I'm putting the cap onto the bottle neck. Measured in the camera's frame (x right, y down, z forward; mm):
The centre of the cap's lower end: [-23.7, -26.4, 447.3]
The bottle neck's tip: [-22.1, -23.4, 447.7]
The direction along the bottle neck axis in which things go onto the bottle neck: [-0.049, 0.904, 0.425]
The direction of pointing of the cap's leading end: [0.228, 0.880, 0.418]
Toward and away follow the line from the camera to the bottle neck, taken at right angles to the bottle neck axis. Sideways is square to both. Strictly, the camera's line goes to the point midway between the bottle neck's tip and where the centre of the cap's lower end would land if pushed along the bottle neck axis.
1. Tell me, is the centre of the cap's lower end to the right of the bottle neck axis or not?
No
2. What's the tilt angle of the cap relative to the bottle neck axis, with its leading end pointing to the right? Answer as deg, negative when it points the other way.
16
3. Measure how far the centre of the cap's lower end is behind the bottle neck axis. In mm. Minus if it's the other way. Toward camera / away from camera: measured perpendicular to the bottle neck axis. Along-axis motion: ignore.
1.0
